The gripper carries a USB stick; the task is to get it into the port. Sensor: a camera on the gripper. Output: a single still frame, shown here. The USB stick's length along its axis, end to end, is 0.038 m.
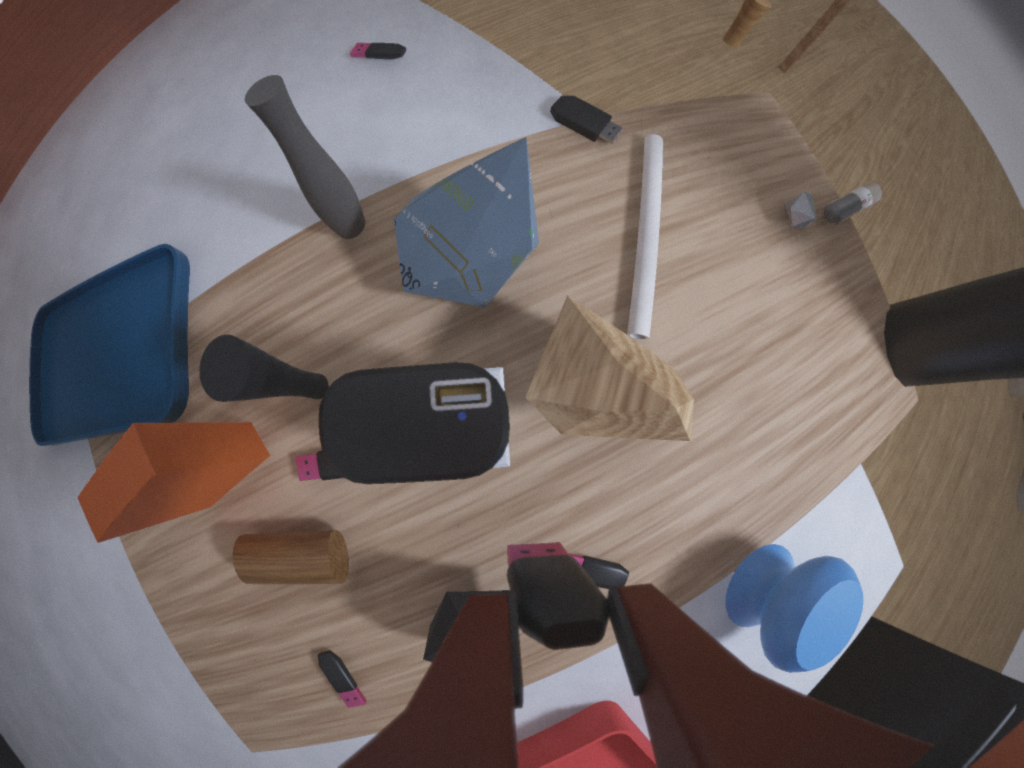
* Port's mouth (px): (460,394)
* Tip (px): (533,552)
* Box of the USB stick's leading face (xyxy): [506, 541, 560, 563]
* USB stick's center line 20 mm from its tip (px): (550,587)
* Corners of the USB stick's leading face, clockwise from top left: (506,544), (560,541), (560,560), (507,563)
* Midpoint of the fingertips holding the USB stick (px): (562,599)
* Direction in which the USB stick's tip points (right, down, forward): [-0.11, 0.06, 0.99]
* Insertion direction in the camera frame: [-0.08, 0.06, 1.00]
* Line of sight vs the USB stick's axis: 21°
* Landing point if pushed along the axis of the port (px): (528,539)
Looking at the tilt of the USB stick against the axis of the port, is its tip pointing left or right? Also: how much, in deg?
2° left
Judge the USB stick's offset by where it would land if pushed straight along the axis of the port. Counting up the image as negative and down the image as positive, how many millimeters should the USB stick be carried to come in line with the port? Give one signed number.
-36 mm
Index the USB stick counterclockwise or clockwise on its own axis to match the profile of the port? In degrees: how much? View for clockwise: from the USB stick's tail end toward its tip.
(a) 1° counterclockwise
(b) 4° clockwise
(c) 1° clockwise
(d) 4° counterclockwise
d
